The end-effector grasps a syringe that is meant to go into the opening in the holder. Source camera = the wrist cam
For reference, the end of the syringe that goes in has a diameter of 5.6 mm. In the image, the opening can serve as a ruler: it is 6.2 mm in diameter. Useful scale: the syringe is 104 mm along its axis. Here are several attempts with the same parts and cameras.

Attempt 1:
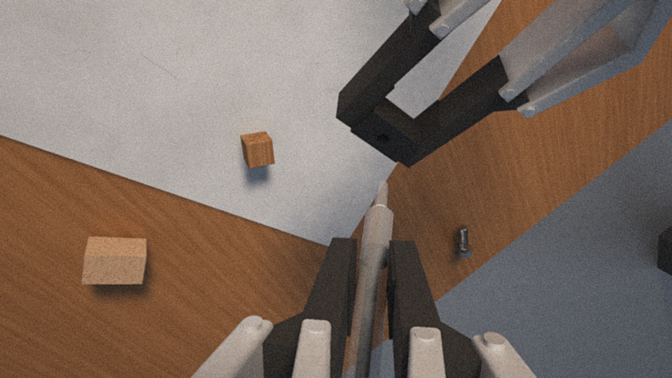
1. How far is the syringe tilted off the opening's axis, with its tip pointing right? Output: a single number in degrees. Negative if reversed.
2
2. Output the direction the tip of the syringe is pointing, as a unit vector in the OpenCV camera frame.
[0.16, -0.76, 0.63]

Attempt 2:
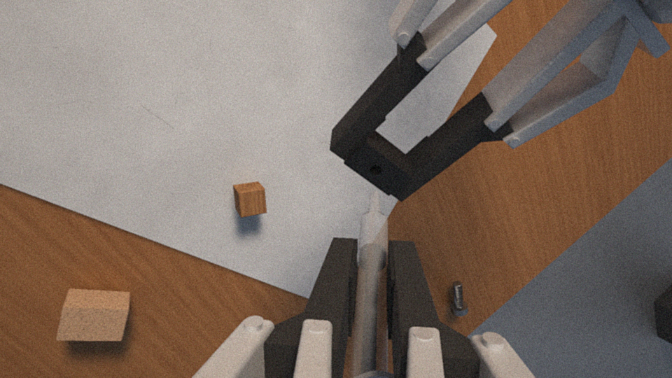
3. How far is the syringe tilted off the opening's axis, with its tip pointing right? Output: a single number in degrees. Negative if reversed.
0
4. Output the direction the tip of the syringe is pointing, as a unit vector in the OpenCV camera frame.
[0.10, -0.65, 0.75]

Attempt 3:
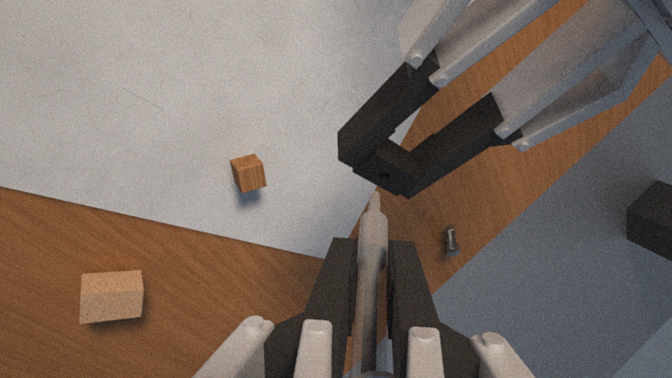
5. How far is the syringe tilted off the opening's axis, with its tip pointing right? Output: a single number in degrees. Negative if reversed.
2
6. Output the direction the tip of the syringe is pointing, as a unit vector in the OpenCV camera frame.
[0.10, -0.65, 0.75]

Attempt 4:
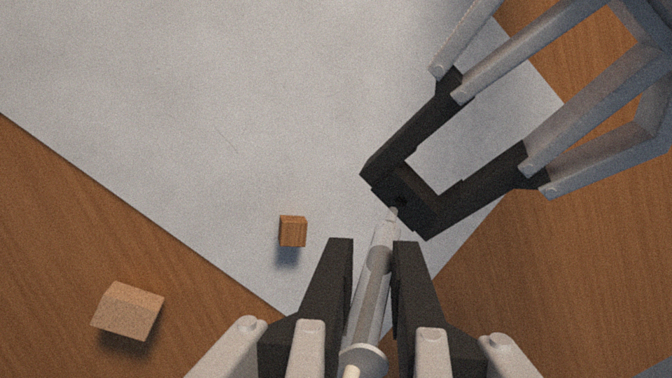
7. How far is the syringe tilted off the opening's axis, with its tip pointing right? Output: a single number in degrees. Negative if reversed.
-5
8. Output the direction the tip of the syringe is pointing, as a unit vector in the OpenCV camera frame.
[0.25, -0.47, 0.85]

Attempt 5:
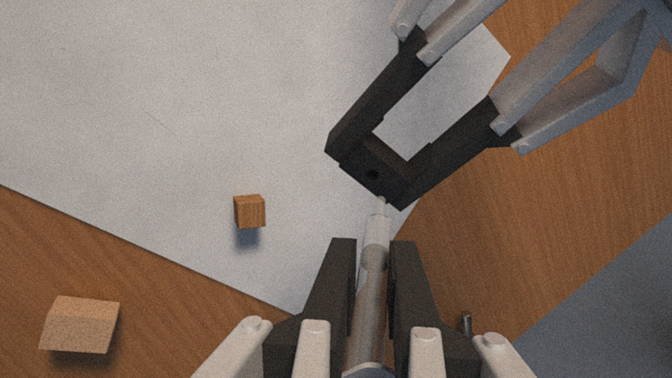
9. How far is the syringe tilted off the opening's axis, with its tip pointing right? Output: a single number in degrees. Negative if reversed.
0
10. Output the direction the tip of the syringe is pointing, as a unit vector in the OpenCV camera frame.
[0.15, -0.59, 0.79]
